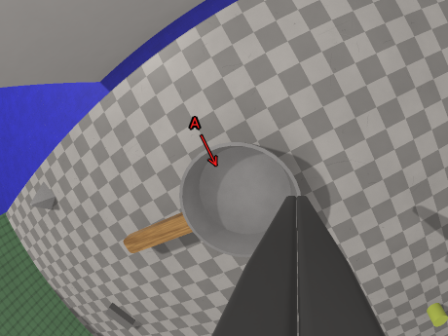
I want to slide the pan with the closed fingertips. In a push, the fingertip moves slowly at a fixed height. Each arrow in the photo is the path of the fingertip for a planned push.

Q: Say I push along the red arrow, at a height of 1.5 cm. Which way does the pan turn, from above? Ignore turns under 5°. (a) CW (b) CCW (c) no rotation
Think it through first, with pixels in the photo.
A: The push goes from [201, 135] to [215, 165].
In the photo, it goes mostly down.
The center of mass is at [234, 199].
The push's line passes through the center of mass.
Pushing down, through the center of mass, slides it with almost no turn.
Answer: c
